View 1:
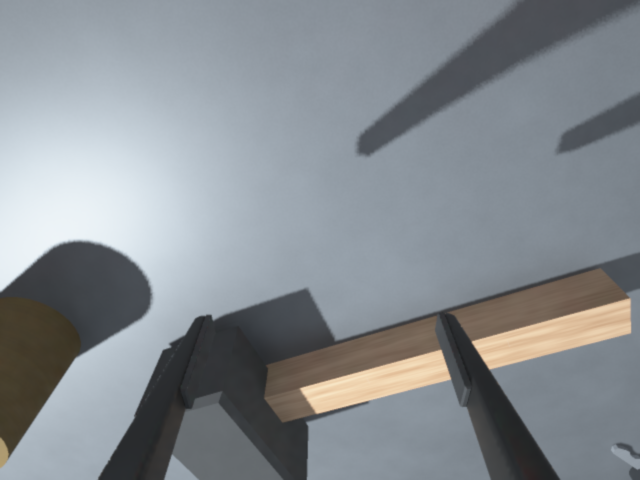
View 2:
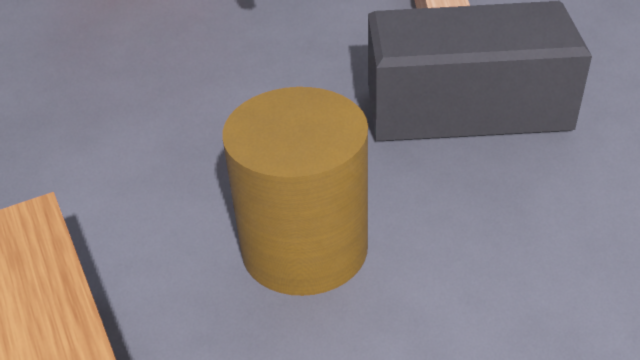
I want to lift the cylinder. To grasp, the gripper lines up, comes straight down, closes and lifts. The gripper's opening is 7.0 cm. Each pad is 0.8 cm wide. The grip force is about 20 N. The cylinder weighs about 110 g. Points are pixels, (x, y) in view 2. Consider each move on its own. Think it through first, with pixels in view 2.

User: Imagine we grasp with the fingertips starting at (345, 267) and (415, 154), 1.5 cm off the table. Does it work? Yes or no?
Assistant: Way in: clear.
The fingers overlap it by 4.4 cm from their tips.
They only catch its edge, so the first finger pushes it aside.
Answer: No

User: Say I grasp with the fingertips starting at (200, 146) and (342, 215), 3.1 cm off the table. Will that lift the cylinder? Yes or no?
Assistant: Way in: a finger hits the cylinder at (350, 150).
Answer: No
